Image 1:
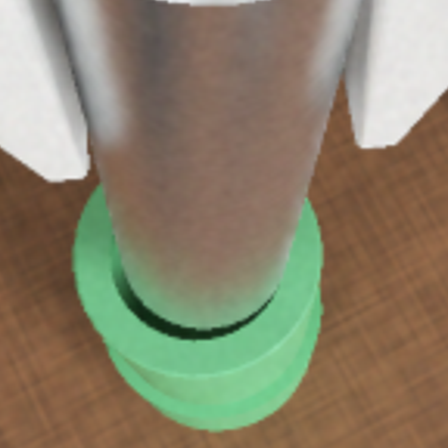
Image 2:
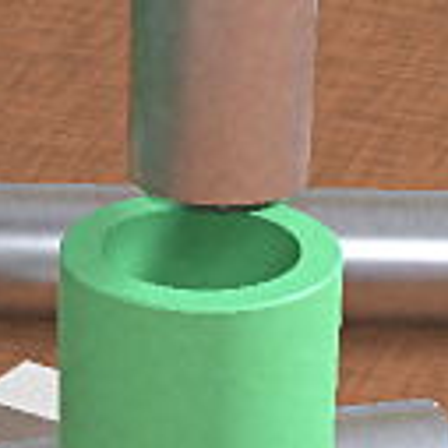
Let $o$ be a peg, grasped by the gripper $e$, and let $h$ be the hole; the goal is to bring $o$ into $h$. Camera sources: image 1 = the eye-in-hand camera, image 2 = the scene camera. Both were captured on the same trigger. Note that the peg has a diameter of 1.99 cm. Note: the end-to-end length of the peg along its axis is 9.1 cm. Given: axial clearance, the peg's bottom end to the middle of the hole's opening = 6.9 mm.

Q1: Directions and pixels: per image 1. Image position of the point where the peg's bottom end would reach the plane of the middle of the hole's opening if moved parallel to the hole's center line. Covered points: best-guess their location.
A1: (207, 260)
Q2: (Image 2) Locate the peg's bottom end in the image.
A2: (217, 187)
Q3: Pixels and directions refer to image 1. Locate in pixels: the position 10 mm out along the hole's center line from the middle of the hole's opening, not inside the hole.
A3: (193, 236)
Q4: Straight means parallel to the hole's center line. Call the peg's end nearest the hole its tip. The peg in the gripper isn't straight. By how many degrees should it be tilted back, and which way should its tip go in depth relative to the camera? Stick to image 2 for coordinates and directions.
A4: 4°, tip away from the camera
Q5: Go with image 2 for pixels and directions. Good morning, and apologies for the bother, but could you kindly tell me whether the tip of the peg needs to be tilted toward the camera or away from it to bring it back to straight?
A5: Away
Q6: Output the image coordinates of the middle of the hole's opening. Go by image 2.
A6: (201, 248)
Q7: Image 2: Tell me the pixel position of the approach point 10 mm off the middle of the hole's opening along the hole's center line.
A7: (204, 160)
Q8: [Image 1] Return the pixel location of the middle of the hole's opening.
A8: (197, 253)
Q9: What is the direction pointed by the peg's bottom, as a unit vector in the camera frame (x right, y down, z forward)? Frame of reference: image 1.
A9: [-0.06, 0.31, 0.95]
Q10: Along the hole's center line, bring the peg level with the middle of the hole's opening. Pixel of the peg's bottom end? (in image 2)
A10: (214, 247)
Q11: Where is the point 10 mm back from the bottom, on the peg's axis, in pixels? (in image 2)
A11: (220, 95)
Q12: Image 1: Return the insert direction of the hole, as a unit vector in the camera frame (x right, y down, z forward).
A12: [-0.02, 0.26, 0.96]
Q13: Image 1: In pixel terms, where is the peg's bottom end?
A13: (204, 249)
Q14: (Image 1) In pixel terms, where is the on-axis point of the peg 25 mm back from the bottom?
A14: (205, 189)
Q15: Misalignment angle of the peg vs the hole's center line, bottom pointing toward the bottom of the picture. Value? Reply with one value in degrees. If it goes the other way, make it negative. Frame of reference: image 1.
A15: 3
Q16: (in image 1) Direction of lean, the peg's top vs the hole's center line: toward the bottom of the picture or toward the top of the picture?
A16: up
